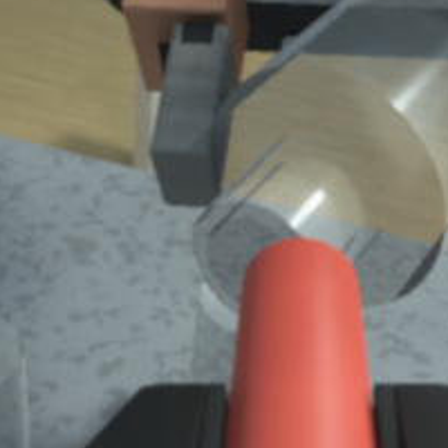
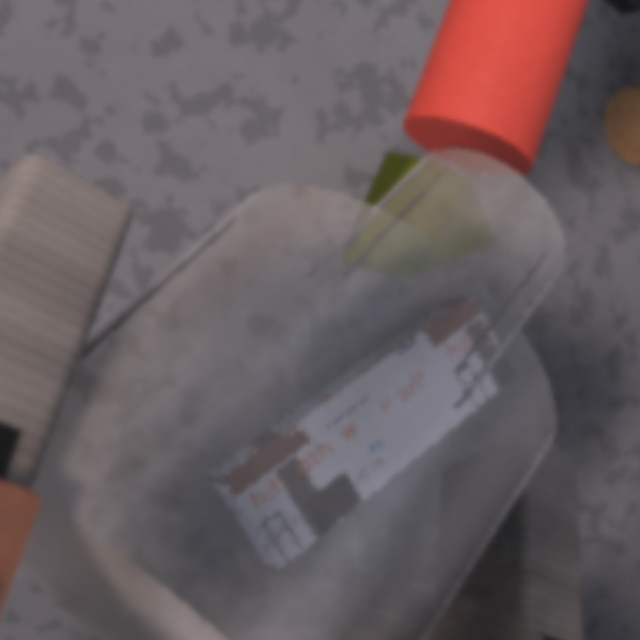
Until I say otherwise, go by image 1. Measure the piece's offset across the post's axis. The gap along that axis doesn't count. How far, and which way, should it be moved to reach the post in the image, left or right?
6.2 mm right
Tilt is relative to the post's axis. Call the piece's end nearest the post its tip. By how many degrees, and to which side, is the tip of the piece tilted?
27° to the left
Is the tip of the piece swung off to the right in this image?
No.
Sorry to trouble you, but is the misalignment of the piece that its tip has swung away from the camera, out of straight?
Yes
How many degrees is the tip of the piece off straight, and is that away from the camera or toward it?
11°, away from the camera
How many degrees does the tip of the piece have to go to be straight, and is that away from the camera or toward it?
11°, toward the camera
